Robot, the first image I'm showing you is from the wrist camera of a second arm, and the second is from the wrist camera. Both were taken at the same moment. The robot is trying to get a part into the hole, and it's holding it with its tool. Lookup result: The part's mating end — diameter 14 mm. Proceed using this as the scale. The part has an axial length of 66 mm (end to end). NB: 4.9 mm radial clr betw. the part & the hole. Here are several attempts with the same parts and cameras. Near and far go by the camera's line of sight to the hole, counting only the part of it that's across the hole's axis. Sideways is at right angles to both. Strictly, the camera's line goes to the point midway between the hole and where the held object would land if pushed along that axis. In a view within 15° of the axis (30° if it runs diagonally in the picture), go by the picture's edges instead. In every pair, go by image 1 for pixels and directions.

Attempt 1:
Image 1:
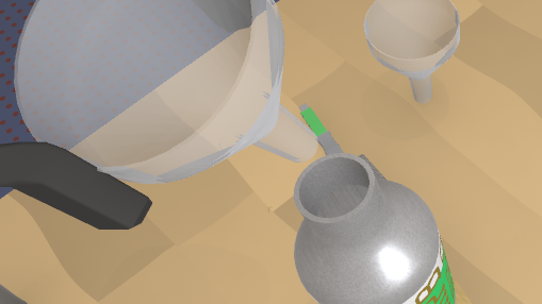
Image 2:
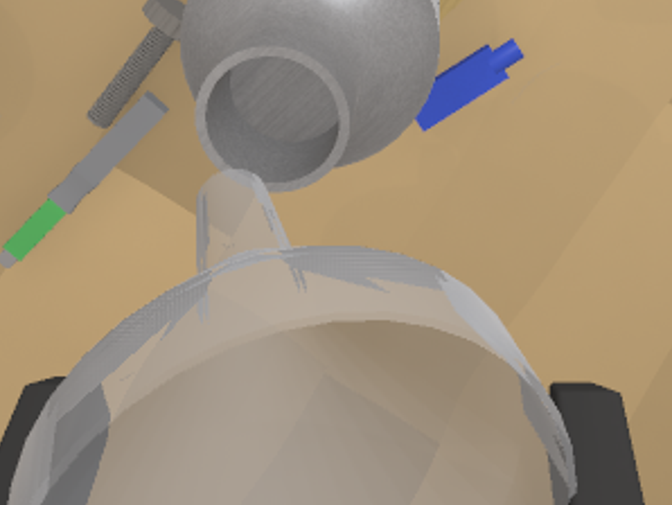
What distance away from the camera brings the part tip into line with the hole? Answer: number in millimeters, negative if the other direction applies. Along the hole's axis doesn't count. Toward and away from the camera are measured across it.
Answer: -6
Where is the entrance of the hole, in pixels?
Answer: (334, 186)
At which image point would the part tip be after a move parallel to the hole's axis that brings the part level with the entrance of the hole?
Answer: (320, 176)

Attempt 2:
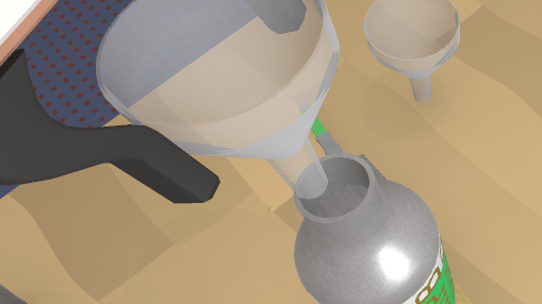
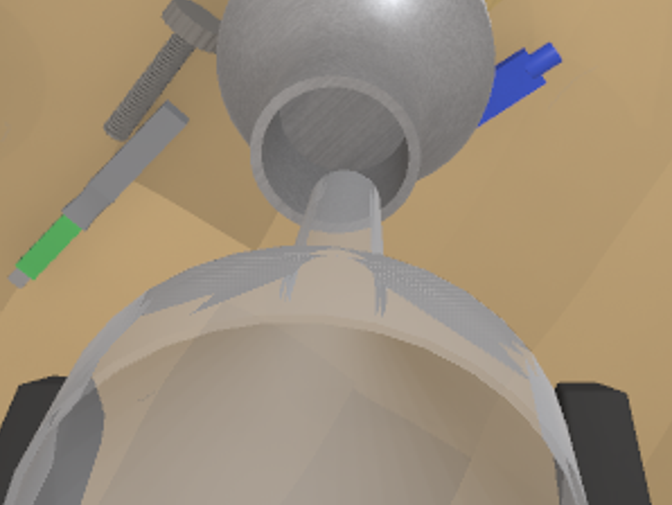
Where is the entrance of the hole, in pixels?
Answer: (334, 186)
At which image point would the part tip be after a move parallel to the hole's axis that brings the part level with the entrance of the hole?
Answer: (313, 188)

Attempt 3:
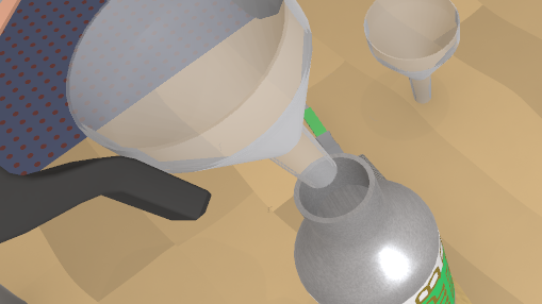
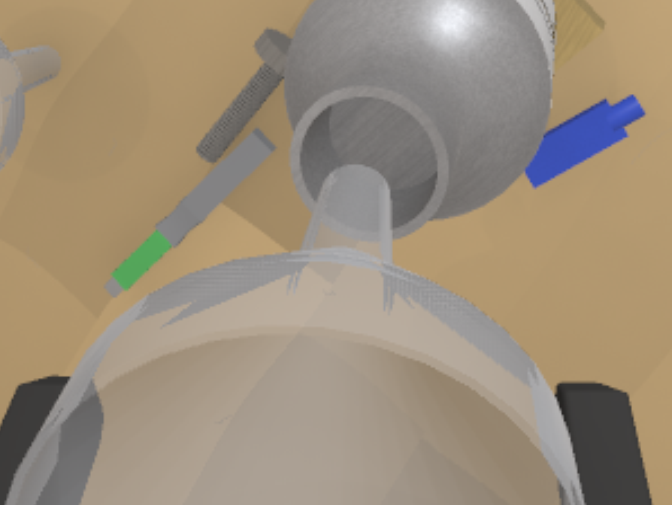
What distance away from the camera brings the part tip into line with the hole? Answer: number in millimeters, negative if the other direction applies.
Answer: -1
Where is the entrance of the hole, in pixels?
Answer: (334, 186)
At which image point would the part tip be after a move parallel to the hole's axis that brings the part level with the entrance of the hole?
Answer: (328, 185)

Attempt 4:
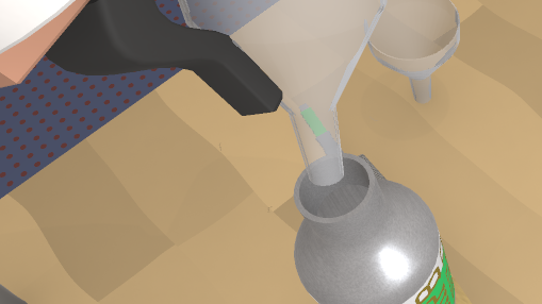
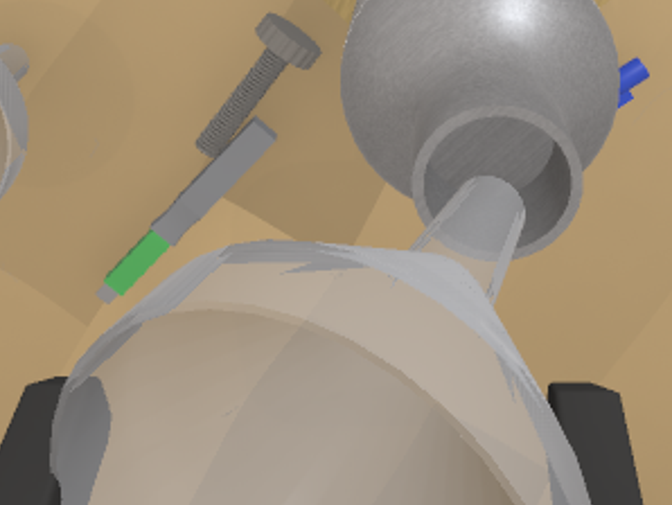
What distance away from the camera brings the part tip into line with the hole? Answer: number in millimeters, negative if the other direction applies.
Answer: -2
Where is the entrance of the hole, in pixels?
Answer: (334, 186)
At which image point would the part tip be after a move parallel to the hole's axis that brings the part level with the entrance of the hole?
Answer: (330, 182)

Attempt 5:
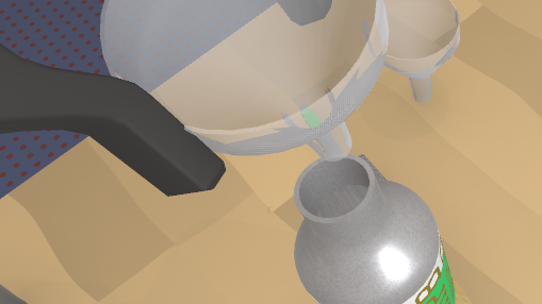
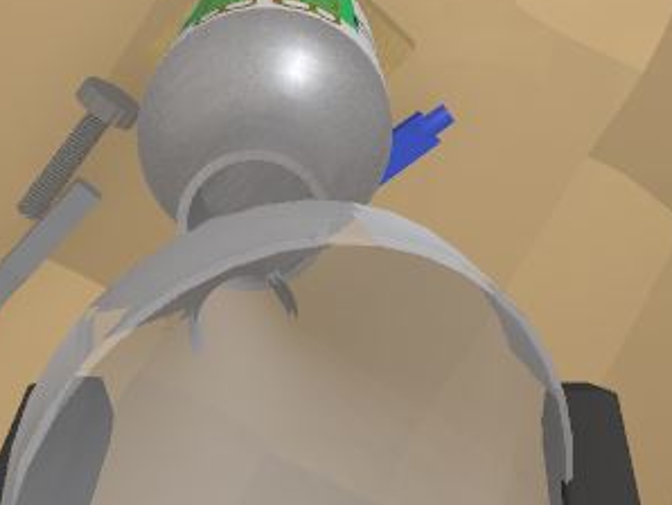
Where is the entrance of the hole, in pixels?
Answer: (334, 186)
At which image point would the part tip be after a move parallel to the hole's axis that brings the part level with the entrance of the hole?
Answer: (351, 179)

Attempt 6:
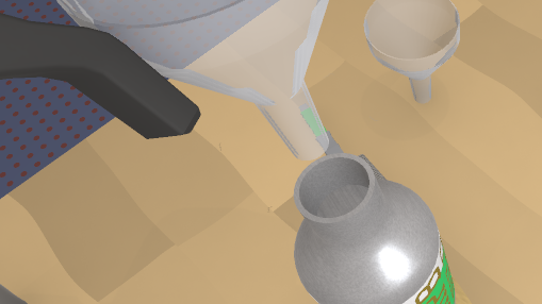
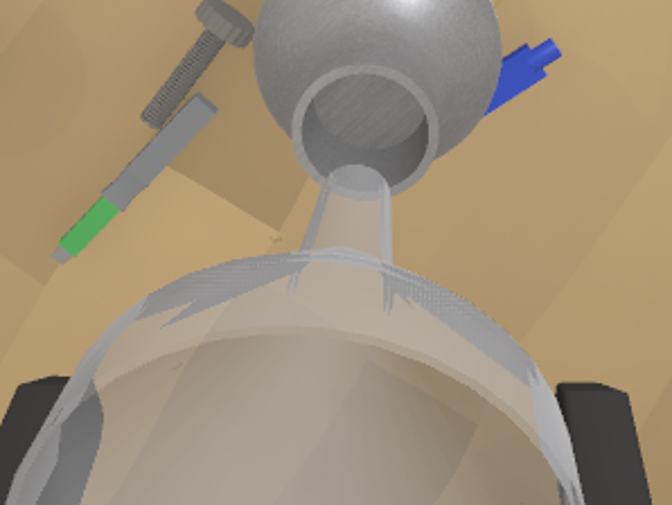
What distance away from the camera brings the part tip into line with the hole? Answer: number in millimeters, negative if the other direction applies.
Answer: 0
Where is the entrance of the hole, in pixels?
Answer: (334, 186)
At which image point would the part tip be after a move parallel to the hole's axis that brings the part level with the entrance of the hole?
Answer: (334, 186)
